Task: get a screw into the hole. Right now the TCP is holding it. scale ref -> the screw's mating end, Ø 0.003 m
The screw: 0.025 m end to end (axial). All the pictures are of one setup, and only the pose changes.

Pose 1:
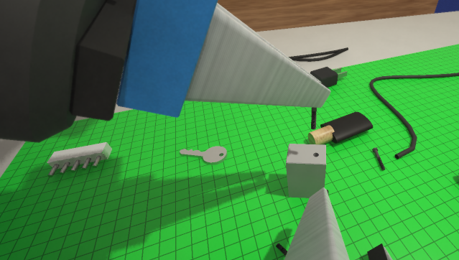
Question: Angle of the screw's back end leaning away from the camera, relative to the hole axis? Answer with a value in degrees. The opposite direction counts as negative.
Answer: +2

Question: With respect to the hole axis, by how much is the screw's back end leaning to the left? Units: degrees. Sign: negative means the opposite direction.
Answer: -1

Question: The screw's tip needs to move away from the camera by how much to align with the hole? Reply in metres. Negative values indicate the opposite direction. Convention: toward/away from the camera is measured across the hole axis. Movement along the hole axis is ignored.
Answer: +0.0010
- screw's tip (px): (313, 128)

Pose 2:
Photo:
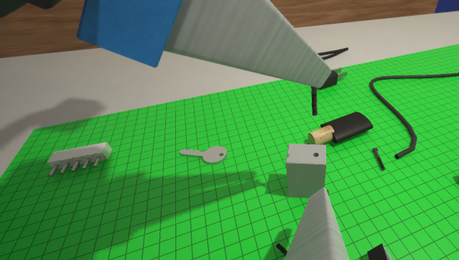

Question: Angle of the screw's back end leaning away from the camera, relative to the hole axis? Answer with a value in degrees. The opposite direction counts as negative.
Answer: +5

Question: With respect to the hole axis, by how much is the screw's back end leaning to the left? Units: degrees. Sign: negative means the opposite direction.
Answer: +3

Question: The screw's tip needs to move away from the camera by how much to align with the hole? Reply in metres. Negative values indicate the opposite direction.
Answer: +0.0044
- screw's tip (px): (314, 114)

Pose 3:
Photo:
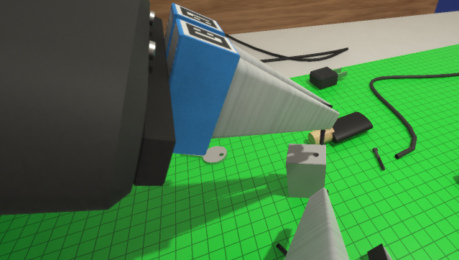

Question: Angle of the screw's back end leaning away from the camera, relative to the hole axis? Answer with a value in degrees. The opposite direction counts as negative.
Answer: -5

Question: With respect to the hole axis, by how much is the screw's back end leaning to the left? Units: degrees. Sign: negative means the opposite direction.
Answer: -1
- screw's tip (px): (321, 143)

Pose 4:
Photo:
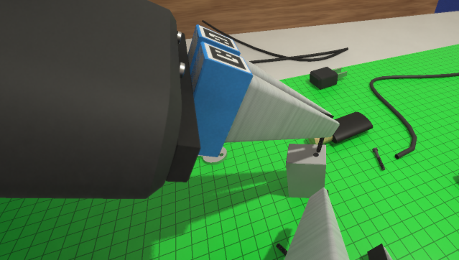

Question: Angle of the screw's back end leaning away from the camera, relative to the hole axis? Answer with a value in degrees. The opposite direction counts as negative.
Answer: +3

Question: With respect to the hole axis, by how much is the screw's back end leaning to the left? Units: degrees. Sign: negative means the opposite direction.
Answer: -10

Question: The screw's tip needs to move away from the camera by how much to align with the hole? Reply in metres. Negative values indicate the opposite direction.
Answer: -0.0031
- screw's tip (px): (318, 151)

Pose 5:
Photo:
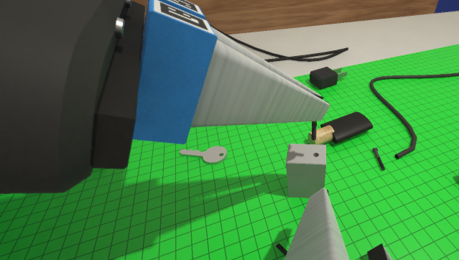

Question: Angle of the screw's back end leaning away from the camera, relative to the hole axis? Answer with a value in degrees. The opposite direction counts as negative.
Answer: 0

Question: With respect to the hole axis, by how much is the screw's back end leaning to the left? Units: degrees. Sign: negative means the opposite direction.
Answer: 0

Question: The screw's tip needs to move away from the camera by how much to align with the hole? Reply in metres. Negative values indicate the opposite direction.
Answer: +0.0021
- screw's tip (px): (313, 138)
